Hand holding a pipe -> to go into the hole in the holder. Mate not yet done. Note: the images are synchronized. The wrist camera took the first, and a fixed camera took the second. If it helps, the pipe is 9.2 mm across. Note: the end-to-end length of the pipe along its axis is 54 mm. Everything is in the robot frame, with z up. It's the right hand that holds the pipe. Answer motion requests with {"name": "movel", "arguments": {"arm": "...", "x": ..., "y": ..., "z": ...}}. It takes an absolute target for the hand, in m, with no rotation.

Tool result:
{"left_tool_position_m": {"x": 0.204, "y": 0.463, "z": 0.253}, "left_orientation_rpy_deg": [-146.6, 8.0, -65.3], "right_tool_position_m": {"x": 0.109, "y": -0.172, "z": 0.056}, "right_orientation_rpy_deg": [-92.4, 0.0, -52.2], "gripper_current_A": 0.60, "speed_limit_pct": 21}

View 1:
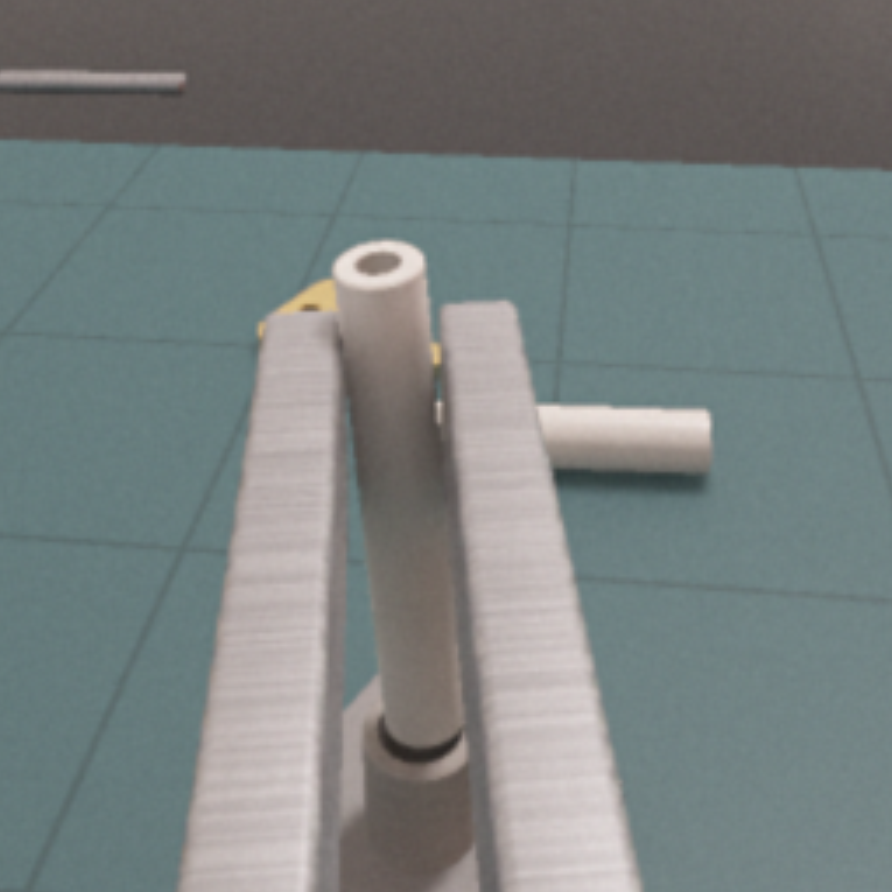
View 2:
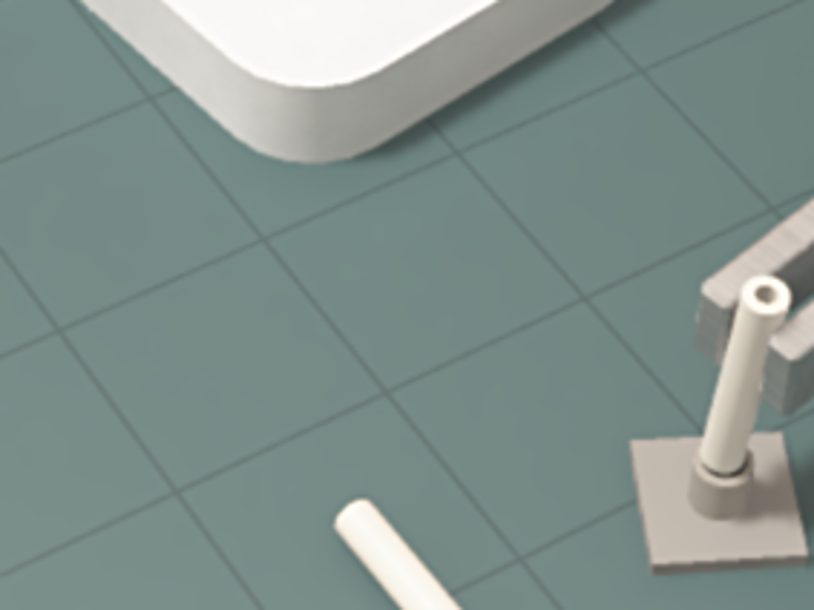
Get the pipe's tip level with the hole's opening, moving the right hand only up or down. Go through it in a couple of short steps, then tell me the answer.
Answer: Now at {"x": 0.109, "y": -0.172, "z": 0.056}
Move by {"x": 0.000, "y": 0.000, "z": -0.002}
x: 0.109 + 0.000 = 0.109
y: -0.172 + 0.000 = -0.172
z: 0.056 - 0.002 = 0.054
Answer: {"name": "movel", "arguments": {"arm": "right", "x": 0.109, "y": -0.172, "z": 0.054}}

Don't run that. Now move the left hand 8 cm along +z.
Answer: {"name": "movel", "arguments": {"arm": "left", "x": 0.204, "y": 0.463, "z": 0.333}}
